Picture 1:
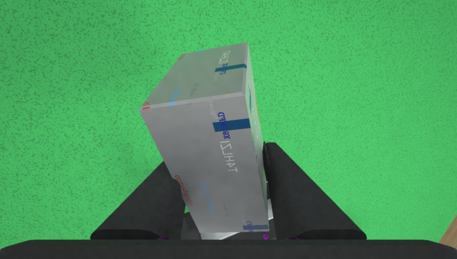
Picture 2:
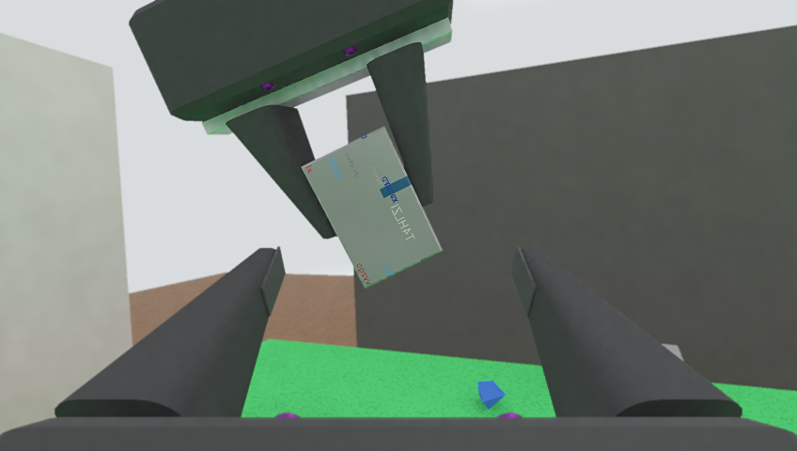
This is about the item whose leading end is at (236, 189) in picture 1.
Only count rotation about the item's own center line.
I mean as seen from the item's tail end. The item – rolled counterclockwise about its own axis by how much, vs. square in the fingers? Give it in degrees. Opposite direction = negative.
-5
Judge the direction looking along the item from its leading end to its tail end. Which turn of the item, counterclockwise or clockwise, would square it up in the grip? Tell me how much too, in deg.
clockwise, 5°
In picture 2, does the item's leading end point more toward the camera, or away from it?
toward
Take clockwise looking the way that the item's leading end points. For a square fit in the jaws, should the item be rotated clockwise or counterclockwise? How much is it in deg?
counterclockwise, 5°
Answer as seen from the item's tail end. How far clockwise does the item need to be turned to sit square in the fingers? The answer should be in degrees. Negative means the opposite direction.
-5
